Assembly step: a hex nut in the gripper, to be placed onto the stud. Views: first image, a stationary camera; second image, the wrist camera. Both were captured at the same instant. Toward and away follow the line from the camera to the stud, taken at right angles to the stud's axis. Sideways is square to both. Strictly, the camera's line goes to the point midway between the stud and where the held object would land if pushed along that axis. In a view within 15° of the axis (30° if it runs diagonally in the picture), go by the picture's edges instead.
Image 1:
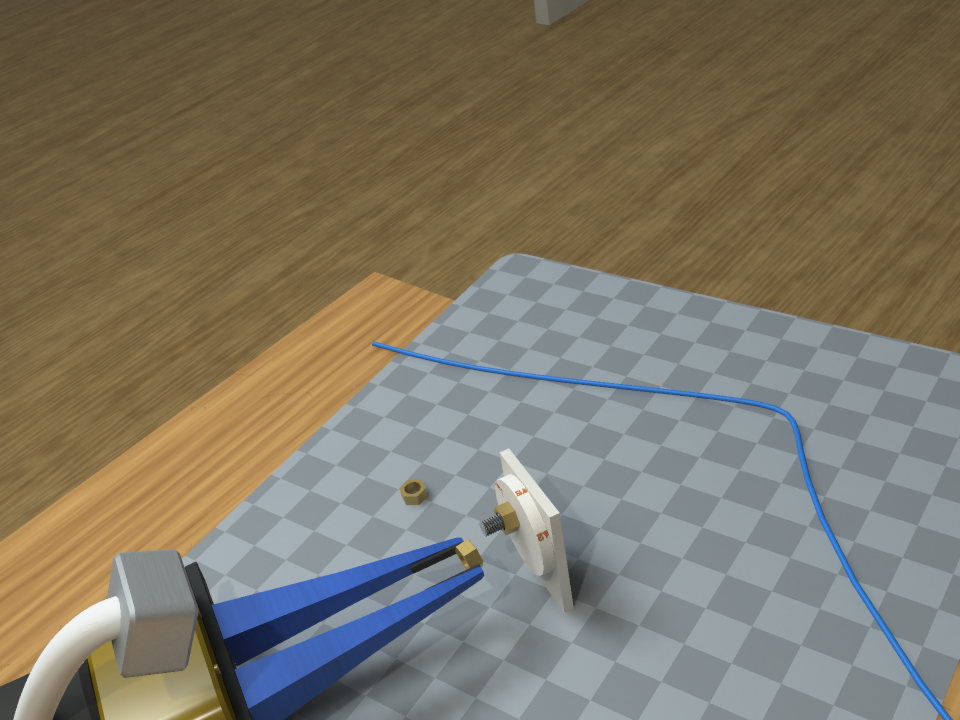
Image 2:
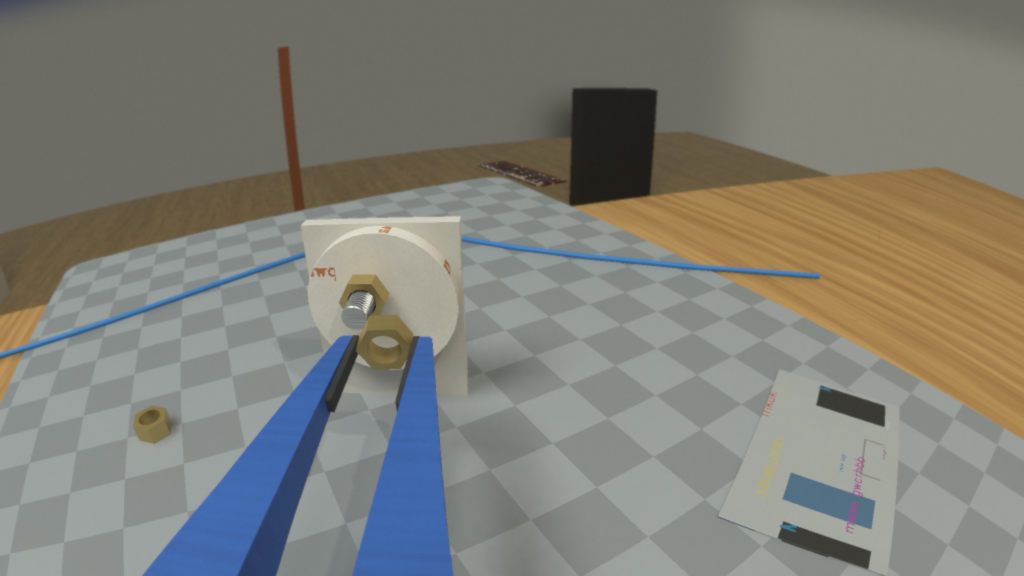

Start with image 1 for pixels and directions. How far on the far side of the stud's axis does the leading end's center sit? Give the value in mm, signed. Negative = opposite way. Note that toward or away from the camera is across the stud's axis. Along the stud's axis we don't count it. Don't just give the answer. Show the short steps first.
Image 1: leading end at (475, 552), stud at (482, 529)
Image 2: leading end at (386, 334), stud at (353, 318)
Let g be the gap along the axis, d the offset away from image 1's camera, and s the offset downward in image 1
s ≈ 8.2 mm
In image 1 it looks 7.1 mm out along the axis: 0.98 g + 0.2 d = 7.1
In image 2 it looks -0.2 mm out along the axis: 0.56 g + 0.81 d + 0.16 s = -0.2
Solving: g = 8.9 mm, d = -8.0 mm
Answer: -8.0

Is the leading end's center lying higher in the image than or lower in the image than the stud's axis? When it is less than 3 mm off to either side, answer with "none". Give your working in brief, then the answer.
Leading end at (475, 552), stud at (482, 529)
Gap along the axis ≈ 8.9 mm
Pushed straight on, it lands at (493, 544)
Its miss has a component of 18.1 px toward the bottom of the picture
Scale that way ≈ 2.2 px/mm
Offset = 18.1 / 2.2 = 8.2 mm
Answer: Lower

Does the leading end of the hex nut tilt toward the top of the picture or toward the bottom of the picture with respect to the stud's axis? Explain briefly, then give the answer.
Leading end at (475, 552)
10 mm back along its center line: (457, 564)
If it were straight, that would be at (455, 561)
The difference has a component of 3.2 px toward the bottom of the picture
At about 2.24 px/mm, that's 3.2 / 2.24 = 1.4 mm
Its back end leans asin(1.4 / 10) = 8° that way, so its leading end points toward the top of the picture
Answer: Up

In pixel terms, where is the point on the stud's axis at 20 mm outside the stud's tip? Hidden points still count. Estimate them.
(443, 546)

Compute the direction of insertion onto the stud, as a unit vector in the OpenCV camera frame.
[0.89, -0.36, 0.26]

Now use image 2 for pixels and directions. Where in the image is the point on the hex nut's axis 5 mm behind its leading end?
(384, 345)

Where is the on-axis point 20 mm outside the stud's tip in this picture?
(334, 357)

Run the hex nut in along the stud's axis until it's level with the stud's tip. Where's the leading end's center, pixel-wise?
(392, 317)
